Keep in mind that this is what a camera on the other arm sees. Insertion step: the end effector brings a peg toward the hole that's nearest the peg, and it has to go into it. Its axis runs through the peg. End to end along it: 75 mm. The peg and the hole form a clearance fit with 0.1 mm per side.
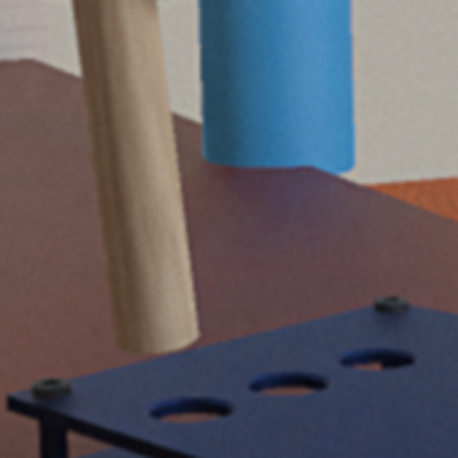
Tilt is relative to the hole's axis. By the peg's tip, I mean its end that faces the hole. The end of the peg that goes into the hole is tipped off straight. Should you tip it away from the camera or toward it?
toward

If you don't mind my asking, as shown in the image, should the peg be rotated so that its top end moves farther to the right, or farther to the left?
Its top end should move 5° farther to the right.

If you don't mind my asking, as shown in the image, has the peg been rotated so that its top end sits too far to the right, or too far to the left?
Its top end sits 5° too far to the left.

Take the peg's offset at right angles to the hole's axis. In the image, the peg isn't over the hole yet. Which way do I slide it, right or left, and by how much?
Right, 4.9 mm
